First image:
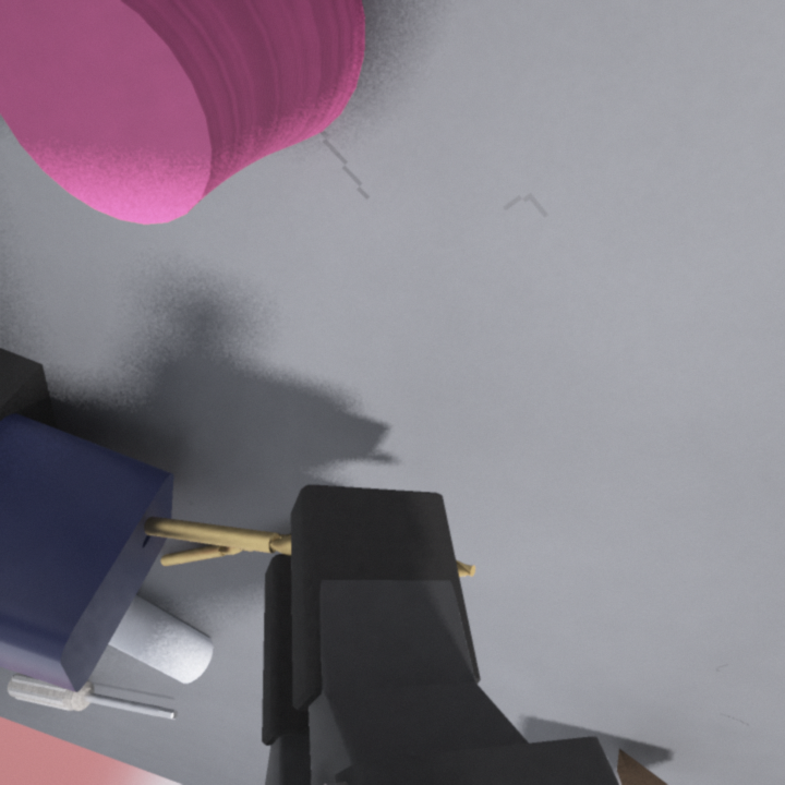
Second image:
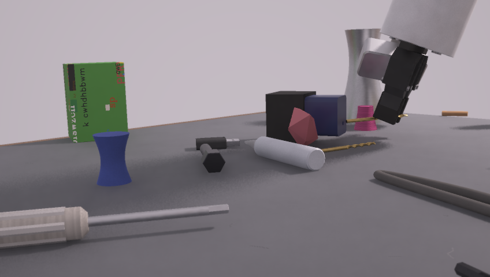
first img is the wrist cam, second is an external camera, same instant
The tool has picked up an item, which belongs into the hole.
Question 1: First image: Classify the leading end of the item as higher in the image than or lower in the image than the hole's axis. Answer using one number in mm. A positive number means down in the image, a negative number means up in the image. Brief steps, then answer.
Leading end at (149, 525), hole at (147, 538)
Gap along the axis ≈ 0.9 mm
Pushed straight in, it lands at (144, 523)
Its miss has a component of 13.2 px up in the image
Scale that way ≈ 5.85 px/mm
Offset = 13.2 / 5.85 = 2.3 mm
=> -2.3

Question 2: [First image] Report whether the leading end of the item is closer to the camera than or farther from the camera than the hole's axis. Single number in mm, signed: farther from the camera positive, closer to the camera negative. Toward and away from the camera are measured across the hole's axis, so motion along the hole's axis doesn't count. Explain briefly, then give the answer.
The first image: leading end at (149, 525), hole at (147, 538)
The second image: leading end at (346, 121), hole at (342, 123)
Let g be the gap along the axis, d the offset away from the first image's camera, and s the offset downward in the first image
s ≈ -2.3 mm
In the first image it looks -0.7 mm out along the axis: 0.98 g + 0.19 d = -0.7
In the second image it looks -1.8 mm across the axis (down is positive): 0.48 d - 0.88 s = -1.8
Solving: g = 0.8 mm, d = -8.0 mm
=> -8.0

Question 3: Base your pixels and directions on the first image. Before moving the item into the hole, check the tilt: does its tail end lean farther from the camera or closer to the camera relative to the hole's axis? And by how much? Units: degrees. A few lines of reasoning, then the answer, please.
If it were straight, the item would be seen about 79° from end-on
It's seen about 47° from end-on
Its tail end leans 79 - 47 = 32° closer to the camera, so its leading end points farther from the camera
=> Closer, 32°

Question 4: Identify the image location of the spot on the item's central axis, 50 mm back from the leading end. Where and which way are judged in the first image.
(413, 562)

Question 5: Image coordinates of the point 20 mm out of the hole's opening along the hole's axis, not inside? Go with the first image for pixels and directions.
(246, 575)

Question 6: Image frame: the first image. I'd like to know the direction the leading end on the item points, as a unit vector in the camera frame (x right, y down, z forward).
[-0.93, -0.02, 0.36]

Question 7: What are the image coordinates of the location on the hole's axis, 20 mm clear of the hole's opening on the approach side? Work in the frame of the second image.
(365, 123)

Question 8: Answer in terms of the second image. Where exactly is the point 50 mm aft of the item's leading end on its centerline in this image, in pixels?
(398, 116)

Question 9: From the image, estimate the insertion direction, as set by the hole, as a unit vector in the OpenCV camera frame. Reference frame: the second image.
[-0.91, -0.04, 0.41]

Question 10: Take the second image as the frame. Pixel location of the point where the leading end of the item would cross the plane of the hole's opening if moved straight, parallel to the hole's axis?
(345, 121)
